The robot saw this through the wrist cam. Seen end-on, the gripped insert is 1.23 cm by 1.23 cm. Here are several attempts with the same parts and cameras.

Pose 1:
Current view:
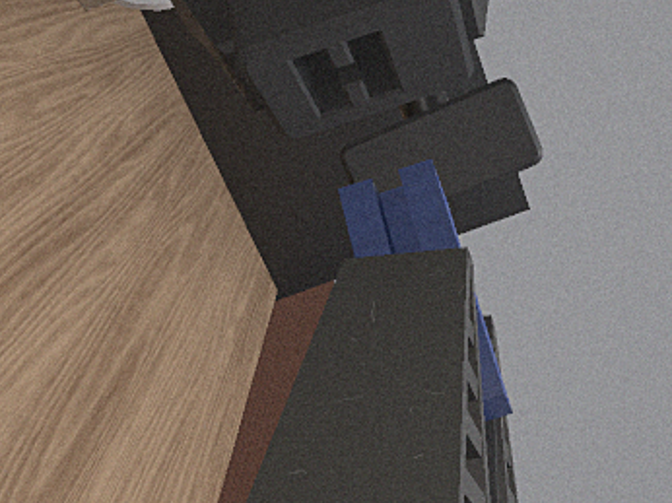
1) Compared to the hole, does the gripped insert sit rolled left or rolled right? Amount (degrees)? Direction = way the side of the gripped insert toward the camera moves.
0 degrees
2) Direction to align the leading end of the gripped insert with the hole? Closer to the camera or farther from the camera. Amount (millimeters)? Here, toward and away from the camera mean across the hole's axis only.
Closer, 1 mm
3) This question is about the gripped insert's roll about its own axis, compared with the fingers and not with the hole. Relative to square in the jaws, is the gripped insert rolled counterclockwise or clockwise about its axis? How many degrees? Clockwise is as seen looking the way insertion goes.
0 degrees
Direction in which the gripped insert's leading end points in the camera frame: [-0.27, -0.87, 0.42]
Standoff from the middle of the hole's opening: 21 mm

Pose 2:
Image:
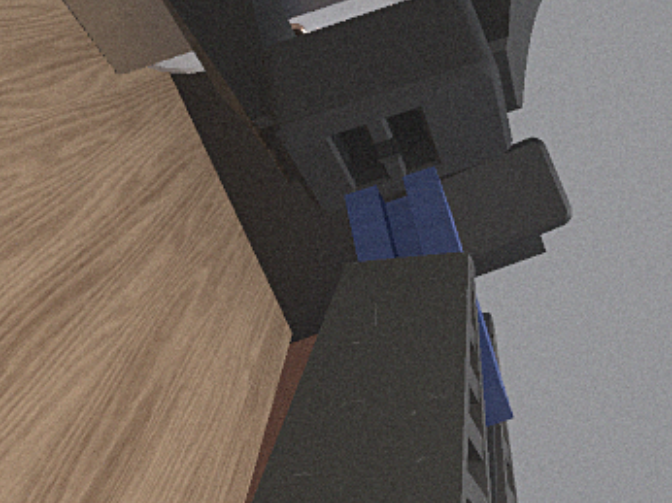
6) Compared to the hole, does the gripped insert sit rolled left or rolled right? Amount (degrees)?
0 degrees
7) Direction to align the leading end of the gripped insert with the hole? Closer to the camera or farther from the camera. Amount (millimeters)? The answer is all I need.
0 mm
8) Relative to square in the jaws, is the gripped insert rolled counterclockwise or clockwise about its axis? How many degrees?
0 degrees
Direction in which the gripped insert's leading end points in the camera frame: [-0.24, -0.80, 0.55]
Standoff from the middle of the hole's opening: 10 mm

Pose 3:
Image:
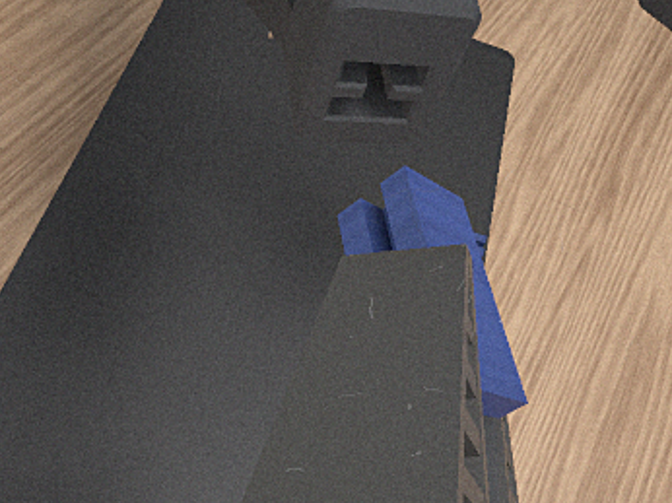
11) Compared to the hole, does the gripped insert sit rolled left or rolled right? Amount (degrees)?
Right, 33 degrees
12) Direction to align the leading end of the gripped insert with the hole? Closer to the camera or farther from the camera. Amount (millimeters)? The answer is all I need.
0 mm
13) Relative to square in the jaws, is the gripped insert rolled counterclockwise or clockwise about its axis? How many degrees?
Counterclockwise, 27 degrees
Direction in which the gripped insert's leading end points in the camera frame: [-0.24, -0.80, 0.56]
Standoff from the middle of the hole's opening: 19 mm

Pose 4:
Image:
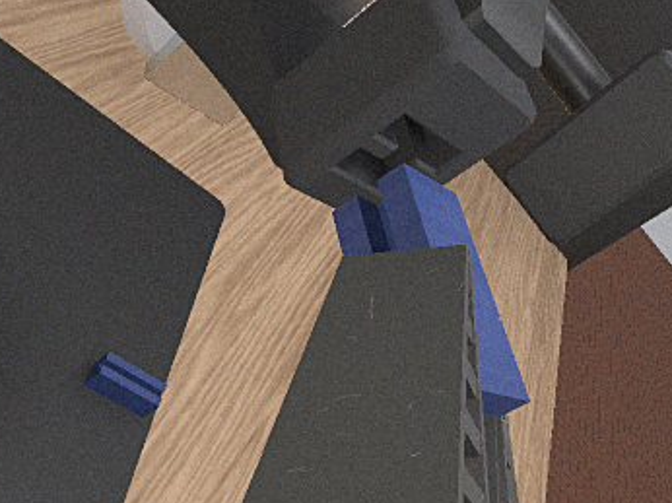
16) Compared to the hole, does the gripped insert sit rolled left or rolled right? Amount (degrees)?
Right, 2 degrees
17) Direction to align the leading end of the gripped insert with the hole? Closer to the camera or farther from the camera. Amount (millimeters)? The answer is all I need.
Closer, 1 mm
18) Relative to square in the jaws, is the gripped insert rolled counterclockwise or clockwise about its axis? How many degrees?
Counterclockwise, 25 degrees
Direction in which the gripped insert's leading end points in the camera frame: [-0.28, -0.82, 0.50]
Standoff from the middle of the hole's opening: 6 mm
